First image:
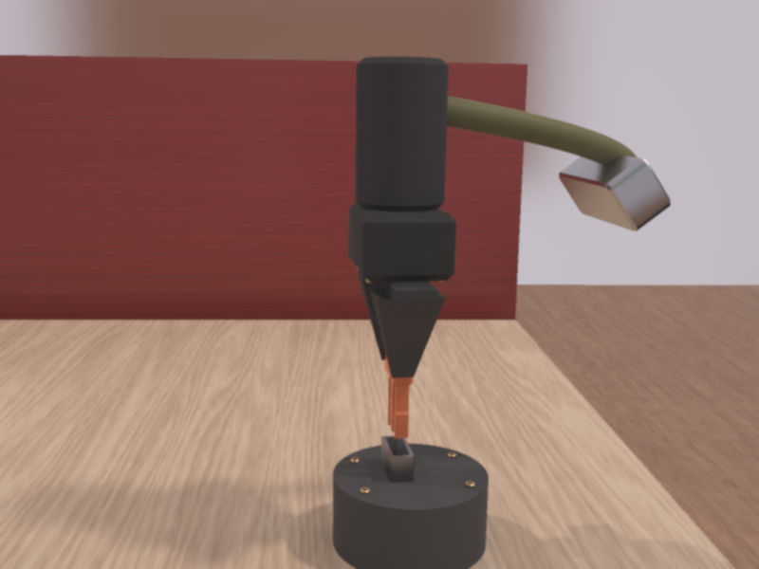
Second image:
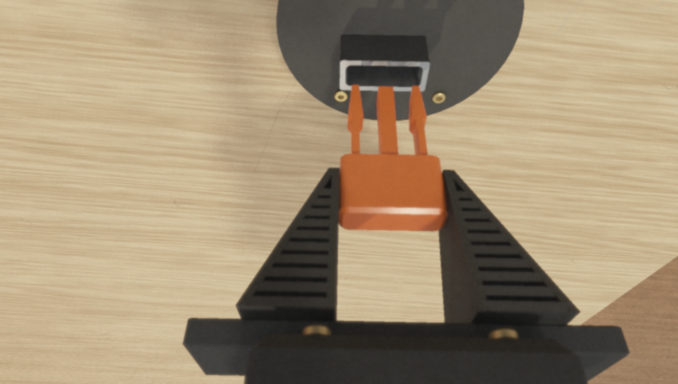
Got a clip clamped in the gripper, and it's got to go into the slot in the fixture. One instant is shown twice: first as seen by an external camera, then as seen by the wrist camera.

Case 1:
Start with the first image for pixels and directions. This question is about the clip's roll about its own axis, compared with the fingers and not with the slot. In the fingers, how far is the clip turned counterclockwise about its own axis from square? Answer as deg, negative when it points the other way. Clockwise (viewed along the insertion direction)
0
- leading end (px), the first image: [397, 430]
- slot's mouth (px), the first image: [397, 445]
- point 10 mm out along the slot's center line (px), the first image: [397, 427]
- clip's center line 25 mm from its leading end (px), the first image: [398, 383]
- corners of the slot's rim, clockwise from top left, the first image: [385, 437], [401, 436], [410, 455], [393, 455]
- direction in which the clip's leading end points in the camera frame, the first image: [-0.01, 0.98, 0.20]
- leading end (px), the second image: [384, 94]
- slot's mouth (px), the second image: [383, 76]
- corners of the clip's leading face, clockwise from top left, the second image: [351, 84], [419, 86], [416, 102], [351, 101]
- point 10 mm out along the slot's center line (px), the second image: [384, 97]
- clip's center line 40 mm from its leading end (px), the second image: [391, 199]
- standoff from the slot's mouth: 8 mm
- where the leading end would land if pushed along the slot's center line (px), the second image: [383, 76]
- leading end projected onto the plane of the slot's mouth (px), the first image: [397, 445]

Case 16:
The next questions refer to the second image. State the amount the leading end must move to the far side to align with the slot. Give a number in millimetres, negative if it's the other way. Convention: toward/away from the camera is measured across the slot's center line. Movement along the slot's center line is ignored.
0
